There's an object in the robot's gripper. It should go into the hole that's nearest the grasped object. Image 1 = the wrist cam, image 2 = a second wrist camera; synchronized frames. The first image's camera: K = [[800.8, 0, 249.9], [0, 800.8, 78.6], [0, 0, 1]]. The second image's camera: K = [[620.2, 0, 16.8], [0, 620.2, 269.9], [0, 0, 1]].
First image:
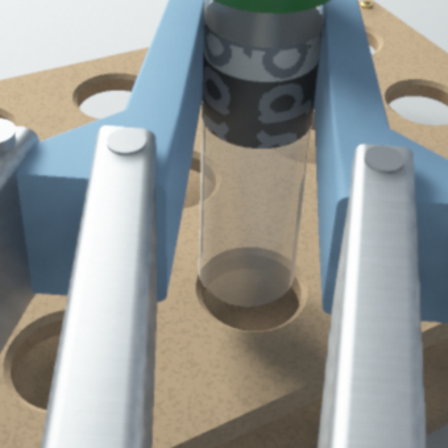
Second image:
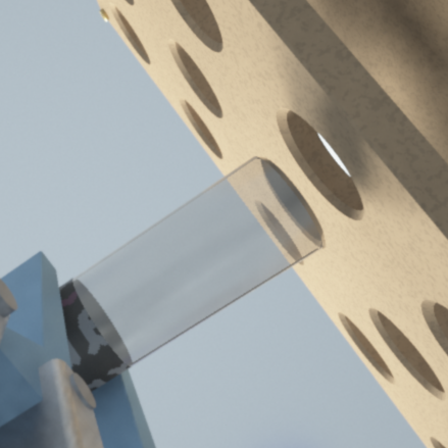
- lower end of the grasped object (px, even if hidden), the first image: (246,272)
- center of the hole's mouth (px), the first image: (251,287)
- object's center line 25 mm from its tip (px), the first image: (252,176)
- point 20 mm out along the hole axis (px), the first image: (257,215)
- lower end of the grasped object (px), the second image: (291,199)
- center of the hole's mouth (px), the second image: (318,164)
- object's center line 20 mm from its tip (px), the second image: (191,264)
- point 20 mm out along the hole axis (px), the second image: (217,230)
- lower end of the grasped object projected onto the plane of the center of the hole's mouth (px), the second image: (329,174)
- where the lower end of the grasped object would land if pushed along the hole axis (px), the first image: (244,297)

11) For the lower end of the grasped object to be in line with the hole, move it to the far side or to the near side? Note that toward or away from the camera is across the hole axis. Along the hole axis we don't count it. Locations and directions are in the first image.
far side

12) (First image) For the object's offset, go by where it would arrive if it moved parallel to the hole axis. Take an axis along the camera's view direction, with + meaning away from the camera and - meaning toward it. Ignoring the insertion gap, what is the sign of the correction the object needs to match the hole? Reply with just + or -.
+

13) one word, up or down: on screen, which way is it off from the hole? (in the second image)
down
